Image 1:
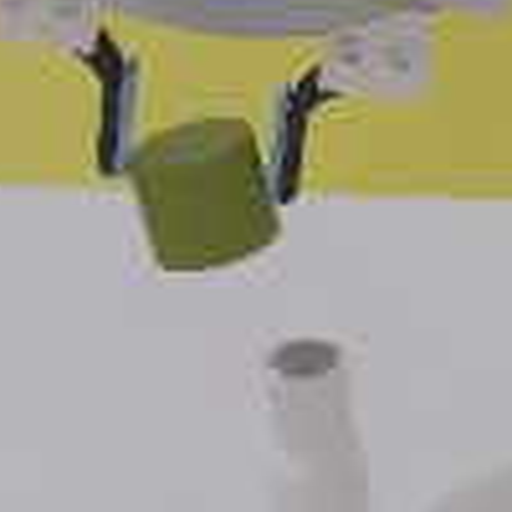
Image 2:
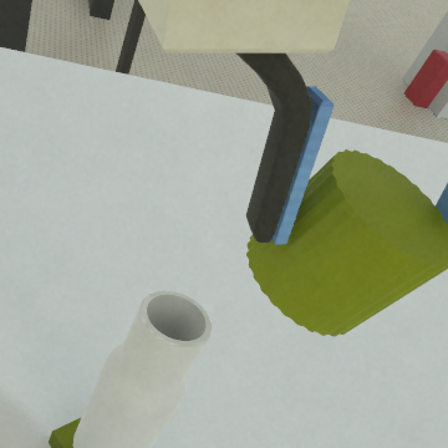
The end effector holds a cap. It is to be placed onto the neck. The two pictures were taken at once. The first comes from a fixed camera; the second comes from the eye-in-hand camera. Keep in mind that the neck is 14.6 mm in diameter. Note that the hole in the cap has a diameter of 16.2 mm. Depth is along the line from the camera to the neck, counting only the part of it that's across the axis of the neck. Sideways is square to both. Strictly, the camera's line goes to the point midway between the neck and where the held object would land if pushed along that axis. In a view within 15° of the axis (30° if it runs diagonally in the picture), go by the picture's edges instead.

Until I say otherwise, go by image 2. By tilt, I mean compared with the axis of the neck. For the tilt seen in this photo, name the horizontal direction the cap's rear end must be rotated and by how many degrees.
Left, 14°
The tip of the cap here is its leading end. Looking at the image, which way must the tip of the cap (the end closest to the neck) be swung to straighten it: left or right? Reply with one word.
right
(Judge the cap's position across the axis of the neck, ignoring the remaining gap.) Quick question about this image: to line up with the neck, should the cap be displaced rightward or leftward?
It should be displaced leftward.
